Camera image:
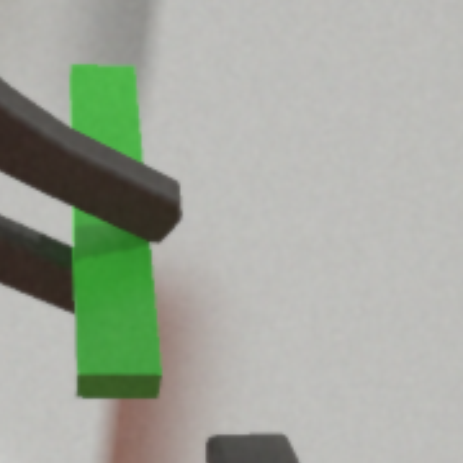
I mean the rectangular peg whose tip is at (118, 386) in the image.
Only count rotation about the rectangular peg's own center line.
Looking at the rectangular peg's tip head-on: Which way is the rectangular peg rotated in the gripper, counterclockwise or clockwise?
counterclockwise
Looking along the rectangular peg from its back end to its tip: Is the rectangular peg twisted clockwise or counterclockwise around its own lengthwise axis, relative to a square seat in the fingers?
clockwise
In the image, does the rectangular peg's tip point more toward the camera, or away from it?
toward
